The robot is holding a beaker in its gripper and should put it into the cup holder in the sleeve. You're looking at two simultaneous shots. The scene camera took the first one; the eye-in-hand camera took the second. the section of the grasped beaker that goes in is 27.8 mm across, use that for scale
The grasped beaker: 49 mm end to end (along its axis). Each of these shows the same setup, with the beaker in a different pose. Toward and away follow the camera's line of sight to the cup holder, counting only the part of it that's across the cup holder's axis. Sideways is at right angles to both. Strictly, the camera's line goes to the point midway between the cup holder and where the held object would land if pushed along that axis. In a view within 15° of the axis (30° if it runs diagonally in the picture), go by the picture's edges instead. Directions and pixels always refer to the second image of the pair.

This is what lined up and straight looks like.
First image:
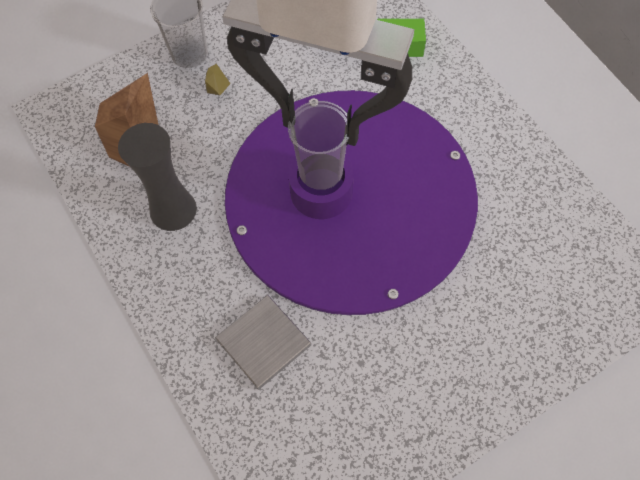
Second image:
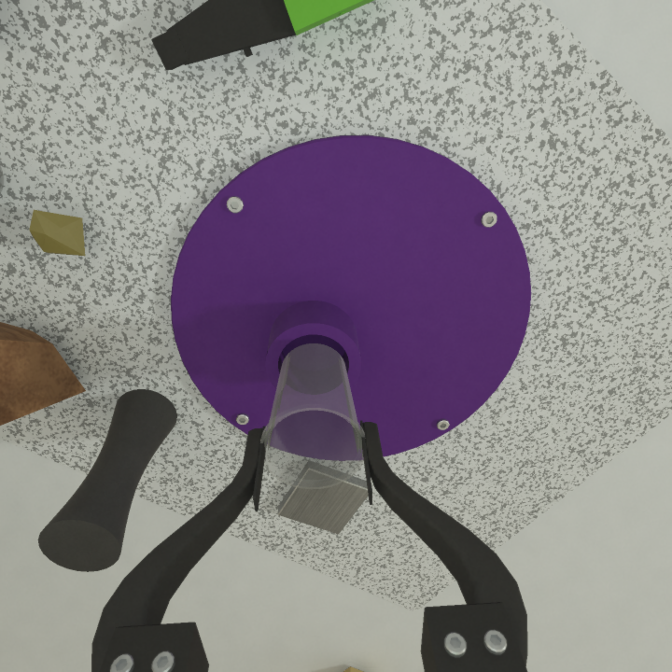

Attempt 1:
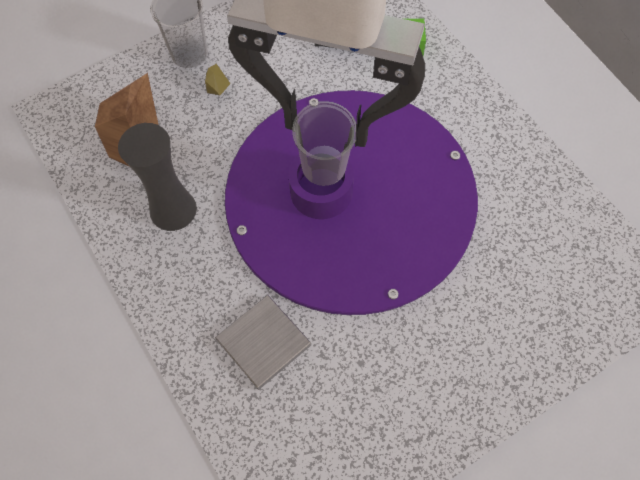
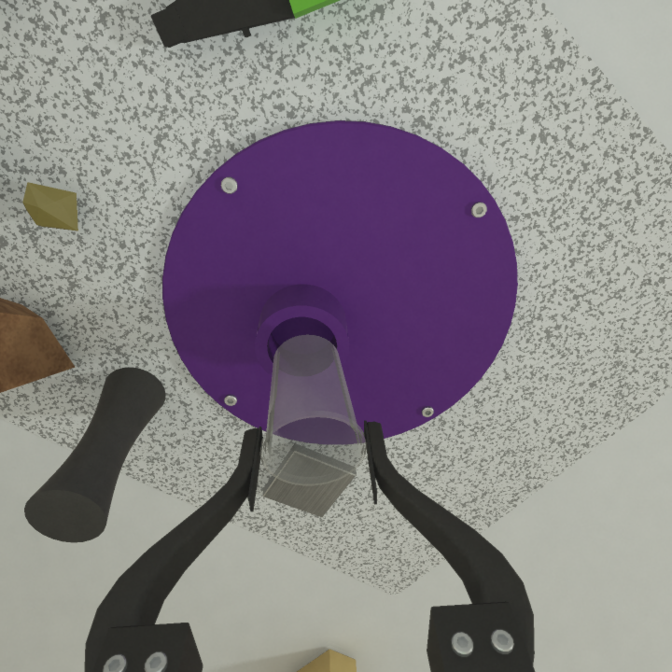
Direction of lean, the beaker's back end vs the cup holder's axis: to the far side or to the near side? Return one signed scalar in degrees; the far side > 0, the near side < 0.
6.7
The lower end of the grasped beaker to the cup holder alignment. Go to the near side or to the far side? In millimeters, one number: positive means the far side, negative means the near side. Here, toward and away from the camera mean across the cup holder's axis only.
0.5
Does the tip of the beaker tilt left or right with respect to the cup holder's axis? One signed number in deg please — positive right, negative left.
-3.9
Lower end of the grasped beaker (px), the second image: (306, 361)
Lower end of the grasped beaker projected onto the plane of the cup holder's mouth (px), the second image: (306, 347)

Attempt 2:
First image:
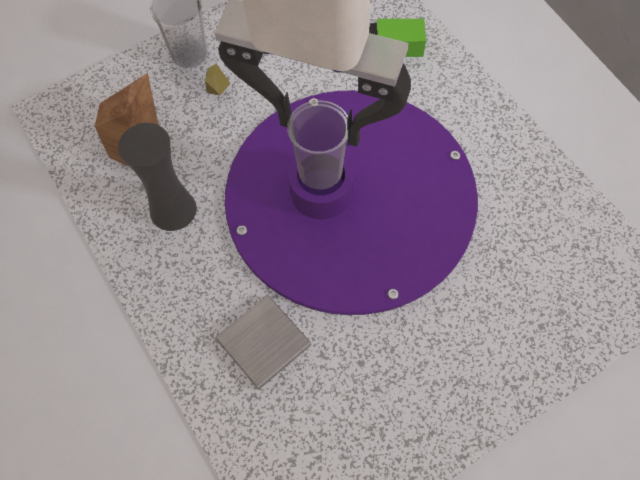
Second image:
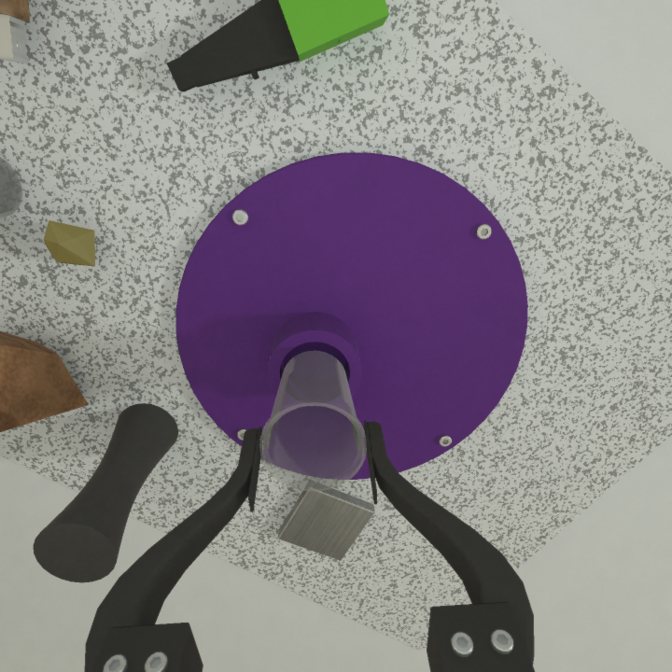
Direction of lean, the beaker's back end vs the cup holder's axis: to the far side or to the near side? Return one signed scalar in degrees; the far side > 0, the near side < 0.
0.0
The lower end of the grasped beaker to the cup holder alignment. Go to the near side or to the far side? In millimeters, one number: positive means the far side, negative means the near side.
-0.2
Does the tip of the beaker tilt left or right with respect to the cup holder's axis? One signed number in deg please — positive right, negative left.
0.0
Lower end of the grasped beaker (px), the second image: (314, 379)
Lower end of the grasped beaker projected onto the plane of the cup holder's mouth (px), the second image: (314, 374)

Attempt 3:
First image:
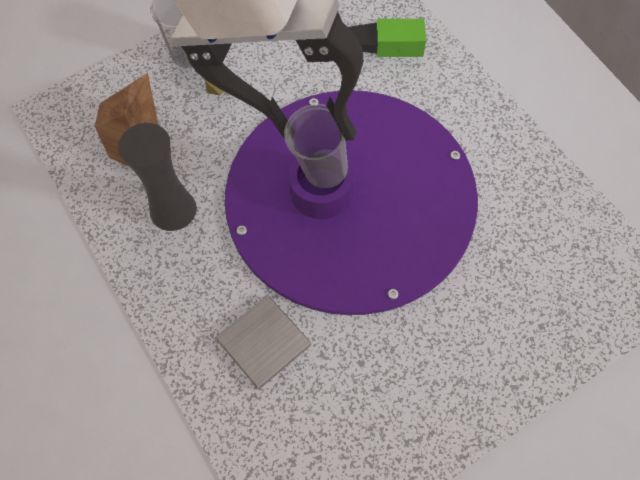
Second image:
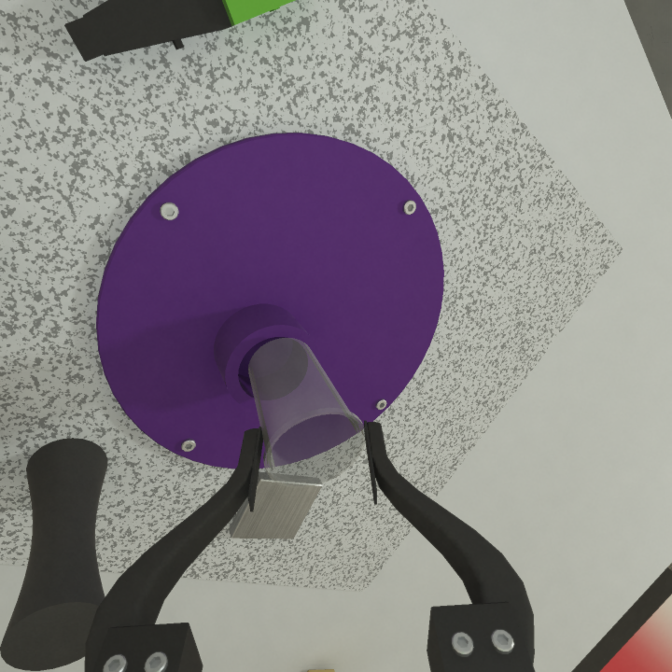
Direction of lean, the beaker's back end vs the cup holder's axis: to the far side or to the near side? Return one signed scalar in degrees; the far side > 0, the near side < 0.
4.8
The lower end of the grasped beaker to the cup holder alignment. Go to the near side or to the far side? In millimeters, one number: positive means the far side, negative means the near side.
2.3
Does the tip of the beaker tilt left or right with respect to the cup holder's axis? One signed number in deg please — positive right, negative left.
7.3
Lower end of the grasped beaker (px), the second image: (281, 365)
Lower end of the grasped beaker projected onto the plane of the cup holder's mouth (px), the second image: (278, 361)

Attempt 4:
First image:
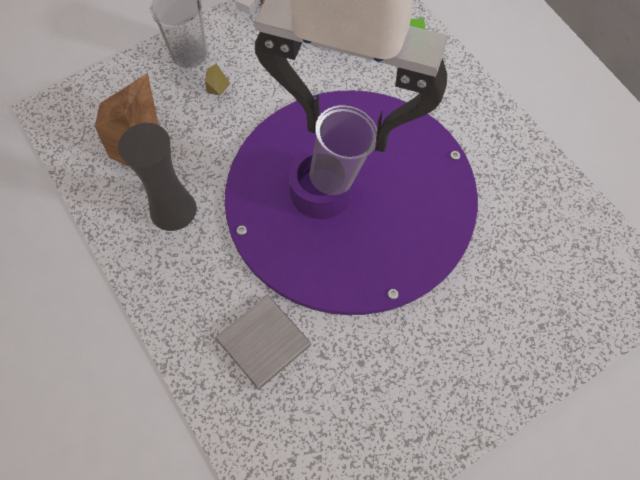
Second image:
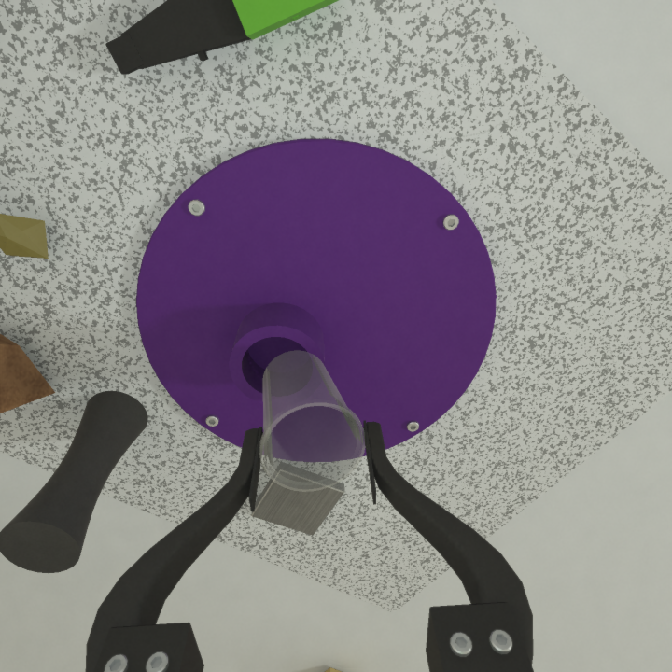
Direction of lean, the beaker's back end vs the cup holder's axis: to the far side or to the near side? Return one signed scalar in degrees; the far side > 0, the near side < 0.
-6.1
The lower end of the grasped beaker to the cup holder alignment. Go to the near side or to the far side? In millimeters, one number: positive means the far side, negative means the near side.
-1.2
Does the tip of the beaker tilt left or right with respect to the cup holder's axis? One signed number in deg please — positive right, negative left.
-8.9
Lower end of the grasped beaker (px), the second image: (295, 379)
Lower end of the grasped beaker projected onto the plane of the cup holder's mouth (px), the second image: (295, 371)

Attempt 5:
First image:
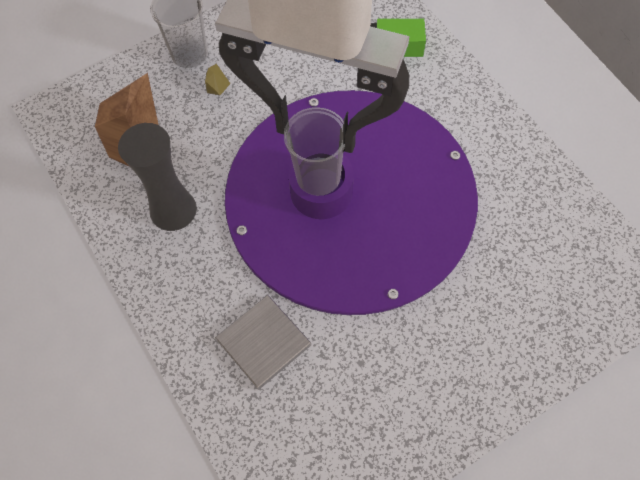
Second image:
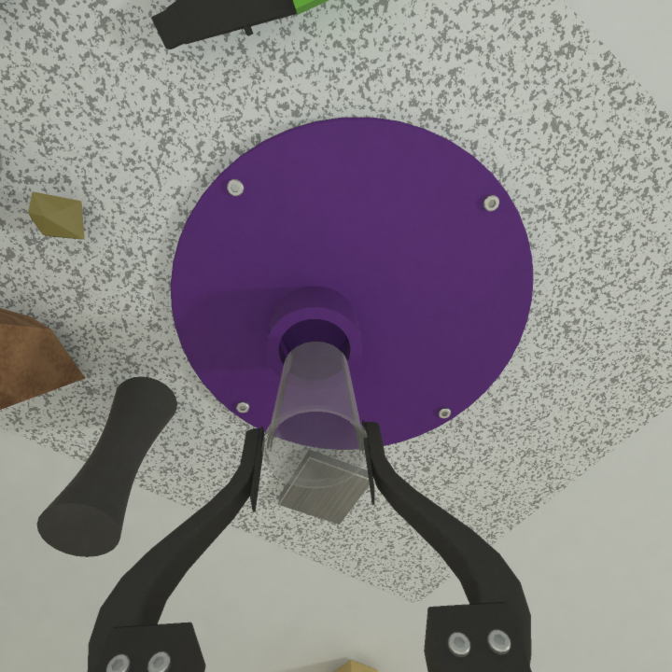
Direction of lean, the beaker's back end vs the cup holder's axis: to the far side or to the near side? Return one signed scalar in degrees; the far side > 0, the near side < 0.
1.5
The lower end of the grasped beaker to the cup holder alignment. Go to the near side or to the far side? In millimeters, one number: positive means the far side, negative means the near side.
-5.3
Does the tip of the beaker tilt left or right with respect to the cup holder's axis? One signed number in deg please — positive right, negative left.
0.3
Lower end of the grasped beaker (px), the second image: (316, 369)
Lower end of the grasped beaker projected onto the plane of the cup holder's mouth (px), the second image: (316, 361)
